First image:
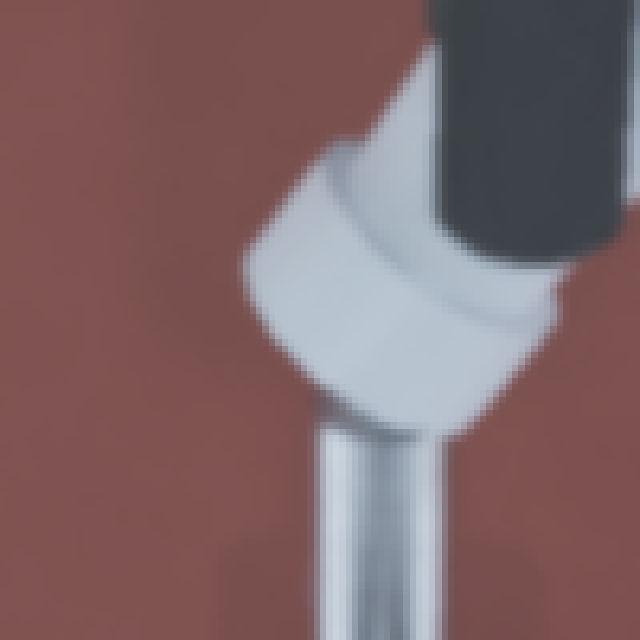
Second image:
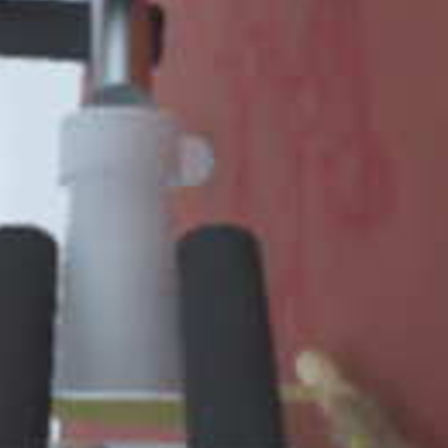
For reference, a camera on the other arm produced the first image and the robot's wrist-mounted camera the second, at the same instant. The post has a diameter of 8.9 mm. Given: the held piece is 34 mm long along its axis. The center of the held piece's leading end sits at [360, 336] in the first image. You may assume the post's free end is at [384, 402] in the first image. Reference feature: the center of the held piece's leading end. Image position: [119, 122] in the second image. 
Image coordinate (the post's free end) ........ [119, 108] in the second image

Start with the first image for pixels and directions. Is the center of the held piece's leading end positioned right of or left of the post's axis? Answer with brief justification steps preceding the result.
Leading end at [360, 336], post at [384, 402]
Gap along the axis ≈ 4.6 mm
Pushed straight on, it lands at [360, 403]
Its miss has a component of 24.1 px left
Scale that way ≈ 16.76 px/mm
Offset = 24.1 / 16.76 = 1.4 mm
So: Left
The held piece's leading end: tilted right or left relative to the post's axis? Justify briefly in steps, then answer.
Leading end at [360, 336]
10 mm back along its center line: [460, 212]
If it were straight, that would be at [360, 183]
The difference has a component of 99.6 px right
At about 17.6 px/mm, that's 99.6 / 17.6 = 5.7 mm
Its rear end leans asin(5.7 / 10) = 35° that way, so its leading end points left
So: Left
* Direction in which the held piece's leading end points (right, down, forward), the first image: [-0.57, 0.73, 0.37]
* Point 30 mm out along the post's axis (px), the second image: [120, 275]
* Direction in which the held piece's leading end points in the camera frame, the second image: [0.01, -0.92, 0.38]
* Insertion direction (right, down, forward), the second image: [0.01, -0.54, 0.84]
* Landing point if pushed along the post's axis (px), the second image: [119, 100]
